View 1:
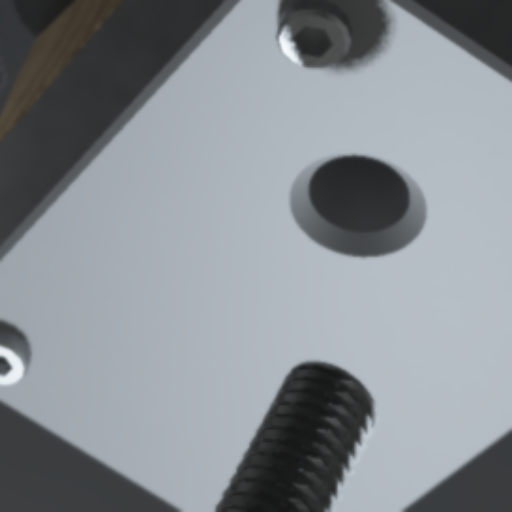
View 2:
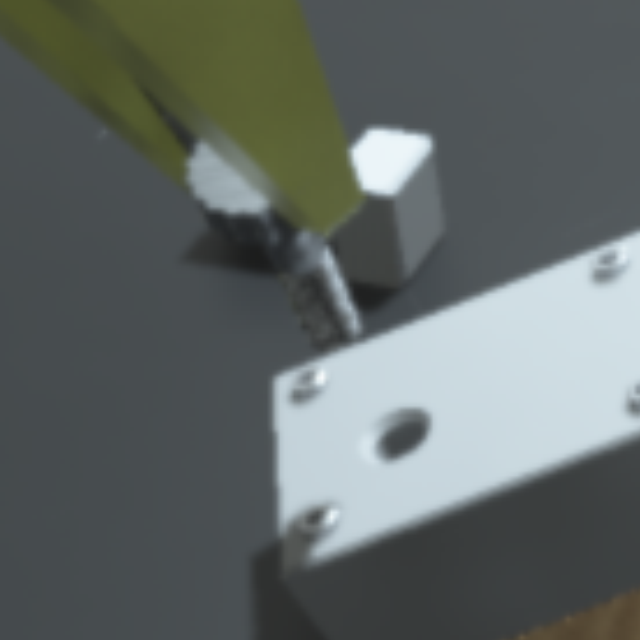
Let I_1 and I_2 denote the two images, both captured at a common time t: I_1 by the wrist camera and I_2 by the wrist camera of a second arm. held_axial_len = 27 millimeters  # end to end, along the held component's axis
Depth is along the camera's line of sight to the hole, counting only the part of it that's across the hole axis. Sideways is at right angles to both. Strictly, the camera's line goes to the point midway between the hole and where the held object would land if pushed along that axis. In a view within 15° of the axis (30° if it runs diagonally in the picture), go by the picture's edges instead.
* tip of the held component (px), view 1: [332, 396]
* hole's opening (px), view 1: [357, 206]
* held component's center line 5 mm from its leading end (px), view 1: [300, 460]
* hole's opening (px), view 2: [396, 435]
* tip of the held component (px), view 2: [334, 333]
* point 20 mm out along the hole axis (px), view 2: [316, 308]
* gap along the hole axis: 16 mm
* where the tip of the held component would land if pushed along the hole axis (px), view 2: [398, 434]
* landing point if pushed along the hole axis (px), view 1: [353, 207]
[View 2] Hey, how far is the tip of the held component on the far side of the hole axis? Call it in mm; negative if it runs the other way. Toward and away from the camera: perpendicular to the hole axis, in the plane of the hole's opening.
0
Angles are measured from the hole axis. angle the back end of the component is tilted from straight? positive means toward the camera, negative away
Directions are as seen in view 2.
+15°
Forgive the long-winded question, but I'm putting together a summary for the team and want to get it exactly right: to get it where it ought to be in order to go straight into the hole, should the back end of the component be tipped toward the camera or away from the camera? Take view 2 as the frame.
Away
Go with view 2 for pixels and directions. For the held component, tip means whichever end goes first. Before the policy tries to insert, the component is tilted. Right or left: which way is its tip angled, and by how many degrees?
Left, 6 degrees
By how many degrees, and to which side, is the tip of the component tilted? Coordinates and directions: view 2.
6° to the left
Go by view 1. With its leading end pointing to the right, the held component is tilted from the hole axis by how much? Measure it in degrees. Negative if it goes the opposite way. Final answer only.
16
